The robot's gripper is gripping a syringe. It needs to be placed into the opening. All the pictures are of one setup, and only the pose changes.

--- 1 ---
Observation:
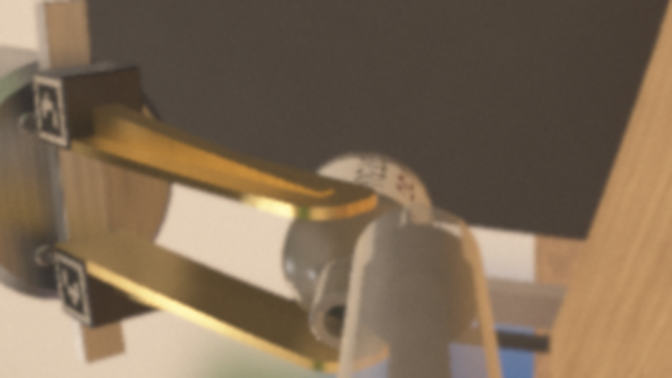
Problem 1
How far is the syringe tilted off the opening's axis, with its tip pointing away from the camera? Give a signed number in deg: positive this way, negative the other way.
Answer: -1
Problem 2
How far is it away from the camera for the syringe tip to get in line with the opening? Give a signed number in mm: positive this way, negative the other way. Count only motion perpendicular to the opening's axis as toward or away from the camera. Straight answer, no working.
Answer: +21.3

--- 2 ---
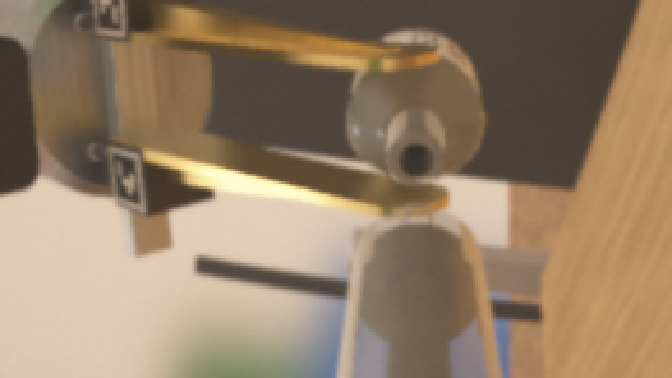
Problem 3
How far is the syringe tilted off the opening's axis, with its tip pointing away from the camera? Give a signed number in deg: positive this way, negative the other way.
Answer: 0
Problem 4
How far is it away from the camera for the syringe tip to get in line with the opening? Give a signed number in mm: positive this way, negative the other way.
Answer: 0.0

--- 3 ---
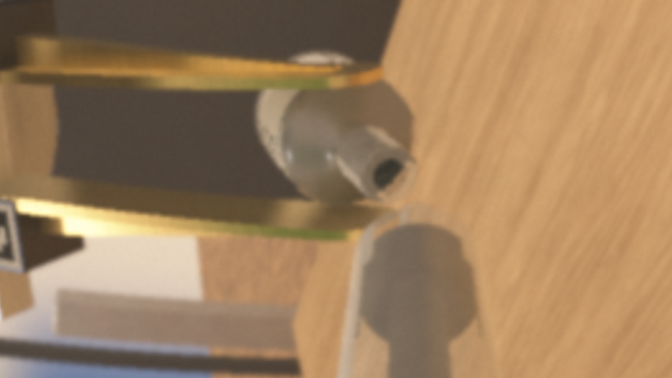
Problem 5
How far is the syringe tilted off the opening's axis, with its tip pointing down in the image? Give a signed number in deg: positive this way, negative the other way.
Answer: -3
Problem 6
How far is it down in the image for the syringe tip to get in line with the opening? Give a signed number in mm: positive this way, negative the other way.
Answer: -0.1

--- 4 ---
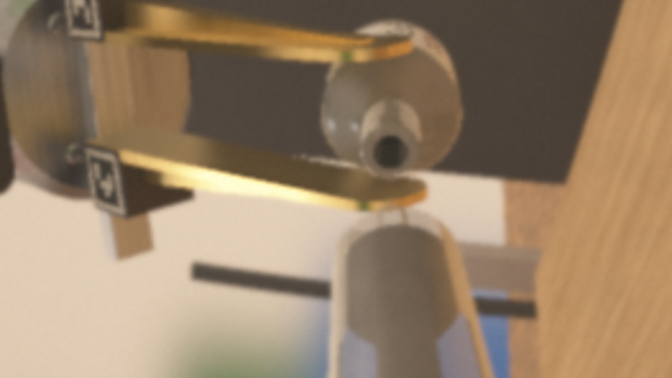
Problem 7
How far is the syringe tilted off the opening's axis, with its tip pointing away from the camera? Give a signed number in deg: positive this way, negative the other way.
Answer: 0
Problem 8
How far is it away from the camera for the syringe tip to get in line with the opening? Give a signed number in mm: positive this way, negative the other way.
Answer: -2.7

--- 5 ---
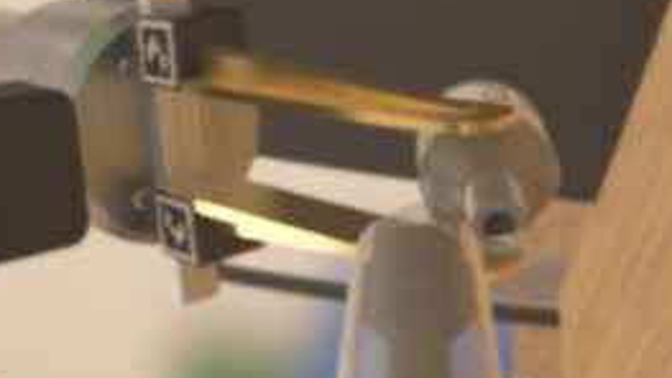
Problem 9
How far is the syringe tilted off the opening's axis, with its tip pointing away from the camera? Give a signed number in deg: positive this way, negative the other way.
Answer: 0
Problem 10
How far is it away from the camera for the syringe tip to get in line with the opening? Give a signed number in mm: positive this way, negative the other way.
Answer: +11.4

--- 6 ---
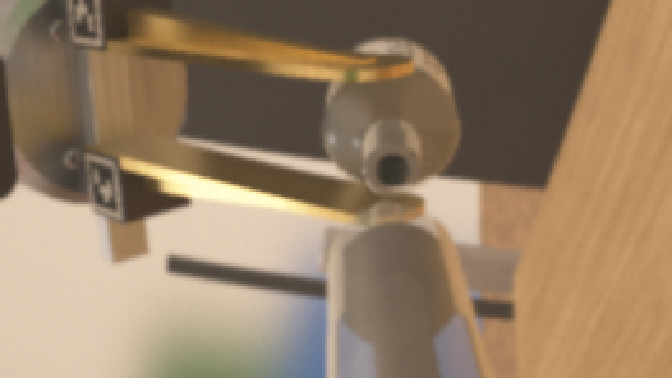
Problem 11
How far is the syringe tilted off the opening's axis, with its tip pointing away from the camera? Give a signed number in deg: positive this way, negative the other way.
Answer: 0
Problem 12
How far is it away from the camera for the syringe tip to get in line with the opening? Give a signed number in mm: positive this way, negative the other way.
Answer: +2.9

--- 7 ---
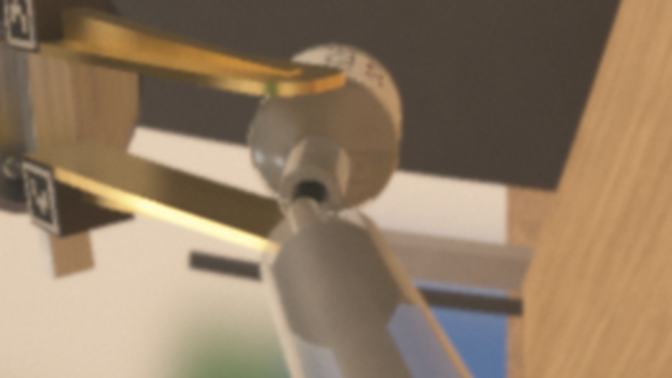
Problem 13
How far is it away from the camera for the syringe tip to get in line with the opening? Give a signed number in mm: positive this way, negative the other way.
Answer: +1.2

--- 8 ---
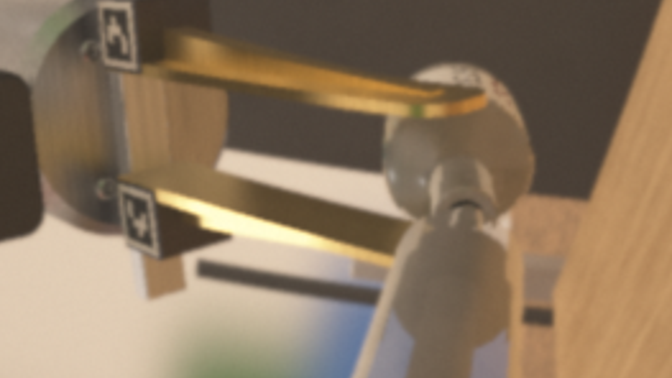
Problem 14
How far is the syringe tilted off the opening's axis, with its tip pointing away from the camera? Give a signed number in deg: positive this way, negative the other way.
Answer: +1
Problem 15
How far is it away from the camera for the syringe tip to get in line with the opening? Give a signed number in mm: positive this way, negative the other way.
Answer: +3.0
